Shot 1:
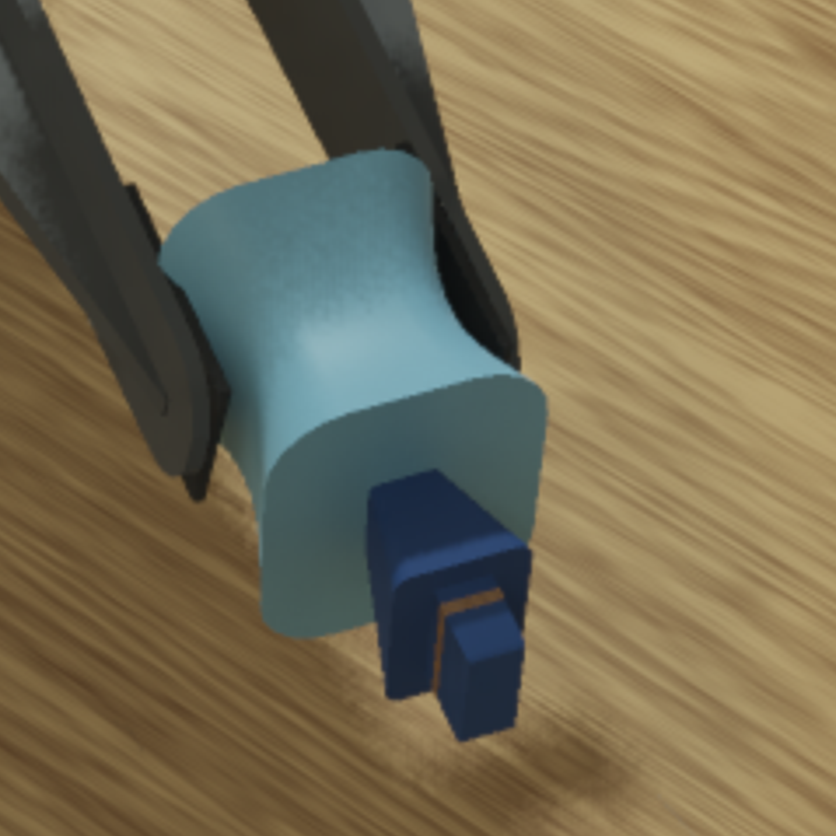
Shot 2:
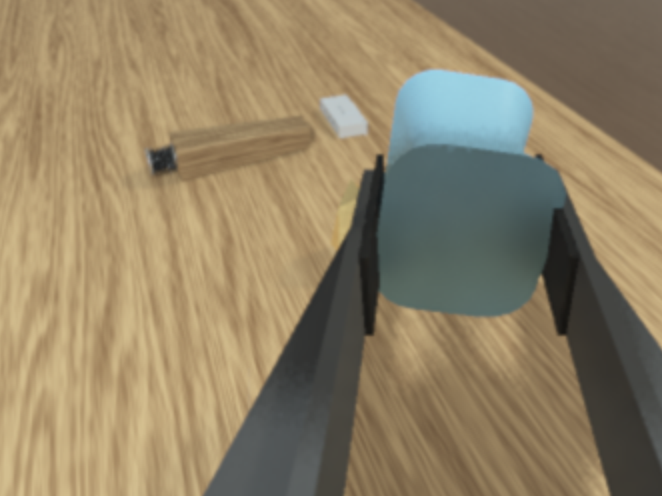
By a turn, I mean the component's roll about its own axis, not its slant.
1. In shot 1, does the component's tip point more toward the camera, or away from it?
toward

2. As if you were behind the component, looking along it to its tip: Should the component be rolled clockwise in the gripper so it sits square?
no
